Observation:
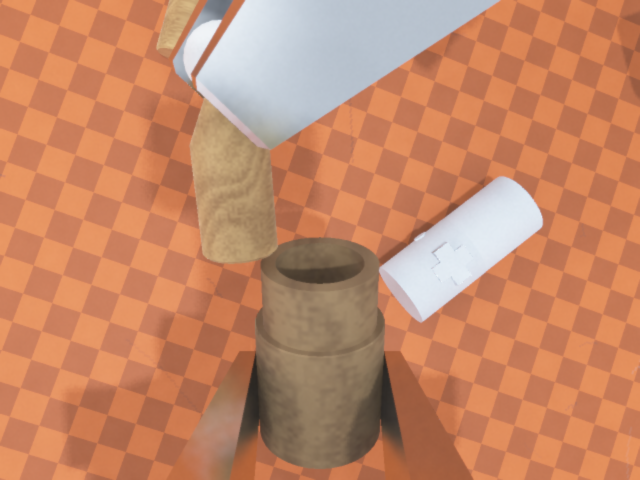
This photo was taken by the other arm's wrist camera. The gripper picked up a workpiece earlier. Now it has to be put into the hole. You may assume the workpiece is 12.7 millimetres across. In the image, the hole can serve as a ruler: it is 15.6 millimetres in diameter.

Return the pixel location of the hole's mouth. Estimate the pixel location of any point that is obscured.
(319, 262)
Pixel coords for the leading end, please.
(240, 251)
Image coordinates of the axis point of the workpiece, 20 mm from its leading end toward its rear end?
(228, 133)
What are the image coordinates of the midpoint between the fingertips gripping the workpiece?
(213, 107)
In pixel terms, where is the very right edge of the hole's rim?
(364, 260)
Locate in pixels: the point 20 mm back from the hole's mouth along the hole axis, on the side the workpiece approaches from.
(319, 152)
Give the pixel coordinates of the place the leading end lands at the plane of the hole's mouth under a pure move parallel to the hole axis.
(241, 269)
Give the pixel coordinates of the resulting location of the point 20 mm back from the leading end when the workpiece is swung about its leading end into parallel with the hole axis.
(234, 136)
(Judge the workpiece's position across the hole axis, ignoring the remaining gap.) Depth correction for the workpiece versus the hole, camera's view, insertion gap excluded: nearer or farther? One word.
farther
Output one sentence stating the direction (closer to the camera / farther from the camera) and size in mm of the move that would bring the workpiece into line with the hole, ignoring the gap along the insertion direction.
Move it 2 mm farther from the camera.
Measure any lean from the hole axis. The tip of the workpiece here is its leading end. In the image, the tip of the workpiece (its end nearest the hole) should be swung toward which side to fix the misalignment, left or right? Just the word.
left
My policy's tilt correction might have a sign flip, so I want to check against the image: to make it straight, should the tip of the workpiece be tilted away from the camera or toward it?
The tip should be tilted away from the camera.
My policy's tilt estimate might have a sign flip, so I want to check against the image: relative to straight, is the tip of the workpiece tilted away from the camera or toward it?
The tip is tilted toward the camera.
